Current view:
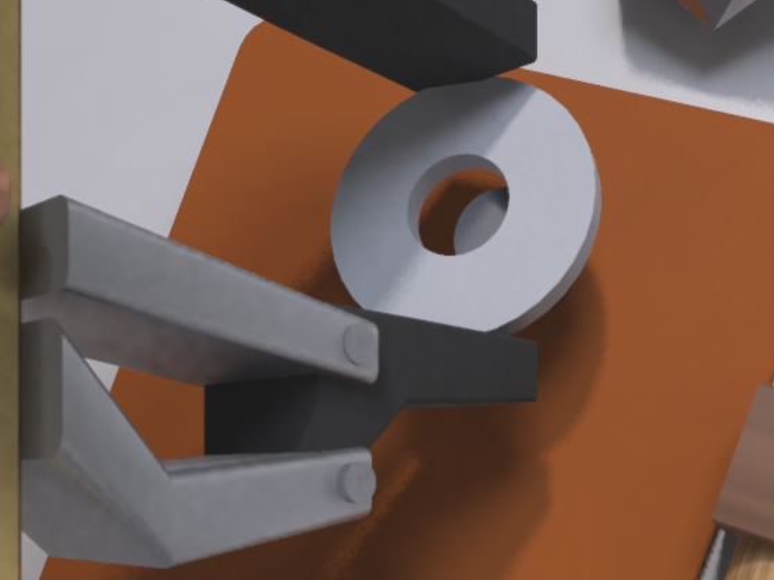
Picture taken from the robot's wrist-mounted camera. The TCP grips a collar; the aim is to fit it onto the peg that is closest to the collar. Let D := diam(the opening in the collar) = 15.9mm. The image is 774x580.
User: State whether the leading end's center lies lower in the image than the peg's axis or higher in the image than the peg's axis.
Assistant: Higher
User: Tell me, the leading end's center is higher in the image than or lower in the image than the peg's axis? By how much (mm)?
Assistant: 2.2 mm higher
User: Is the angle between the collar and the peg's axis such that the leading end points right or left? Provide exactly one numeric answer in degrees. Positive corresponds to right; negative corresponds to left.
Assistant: 0
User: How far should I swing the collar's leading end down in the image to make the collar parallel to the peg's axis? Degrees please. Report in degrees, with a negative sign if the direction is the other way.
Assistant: -4
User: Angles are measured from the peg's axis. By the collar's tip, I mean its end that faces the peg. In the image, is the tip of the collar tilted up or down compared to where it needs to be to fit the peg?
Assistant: down
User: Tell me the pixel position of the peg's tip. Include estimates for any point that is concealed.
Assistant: x=500, y=234
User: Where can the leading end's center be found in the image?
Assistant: x=467, y=217
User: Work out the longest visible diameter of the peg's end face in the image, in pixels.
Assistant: 101
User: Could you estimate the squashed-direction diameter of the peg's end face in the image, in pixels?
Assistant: 89
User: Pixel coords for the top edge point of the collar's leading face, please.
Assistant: x=471, y=94
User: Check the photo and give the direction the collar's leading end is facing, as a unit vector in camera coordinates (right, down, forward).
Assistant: [0.29, 0.18, 0.94]
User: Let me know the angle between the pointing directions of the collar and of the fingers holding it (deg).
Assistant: 23
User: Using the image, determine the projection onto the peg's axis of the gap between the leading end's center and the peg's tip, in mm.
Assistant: 2.6
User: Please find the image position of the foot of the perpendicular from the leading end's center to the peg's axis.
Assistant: x=495, y=228
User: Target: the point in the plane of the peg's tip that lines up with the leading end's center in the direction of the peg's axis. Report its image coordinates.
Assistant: x=473, y=224
